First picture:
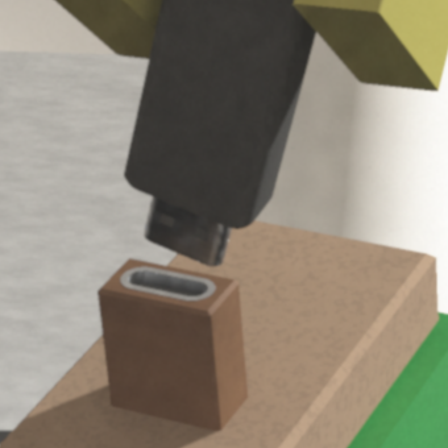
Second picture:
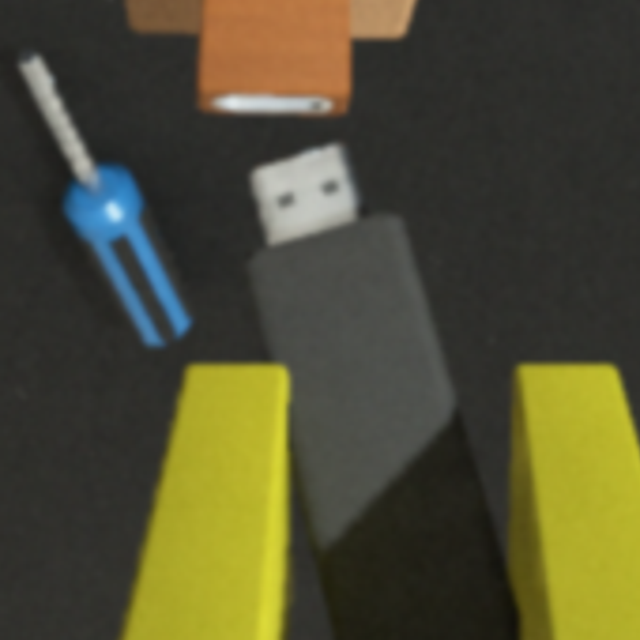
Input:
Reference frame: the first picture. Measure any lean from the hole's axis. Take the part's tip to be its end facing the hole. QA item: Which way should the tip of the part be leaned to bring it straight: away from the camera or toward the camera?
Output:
The tip should be leaned 5° toward the camera.
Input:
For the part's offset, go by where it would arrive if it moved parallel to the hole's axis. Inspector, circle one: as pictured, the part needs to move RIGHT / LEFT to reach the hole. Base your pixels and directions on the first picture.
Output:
Left
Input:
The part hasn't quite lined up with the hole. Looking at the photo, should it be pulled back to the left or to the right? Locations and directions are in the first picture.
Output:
It should be pulled back to the left.
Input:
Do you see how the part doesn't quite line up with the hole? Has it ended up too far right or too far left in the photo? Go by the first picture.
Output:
It's ended up too far right.
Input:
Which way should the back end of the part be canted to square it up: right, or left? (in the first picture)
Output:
It should be canted left.
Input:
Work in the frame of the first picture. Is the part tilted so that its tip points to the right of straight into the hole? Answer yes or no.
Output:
no
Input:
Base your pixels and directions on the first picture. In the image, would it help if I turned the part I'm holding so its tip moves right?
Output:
Yes
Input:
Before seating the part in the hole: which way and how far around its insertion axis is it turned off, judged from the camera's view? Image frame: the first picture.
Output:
counterclockwise 5°
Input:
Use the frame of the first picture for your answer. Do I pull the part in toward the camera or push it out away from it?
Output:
Push it out away from the camera, 1.3 mm.
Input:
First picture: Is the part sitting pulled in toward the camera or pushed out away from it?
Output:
Pulled in toward the camera, 1.3 mm.
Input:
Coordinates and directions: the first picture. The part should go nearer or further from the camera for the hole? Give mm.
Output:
Further, 1.3 mm.
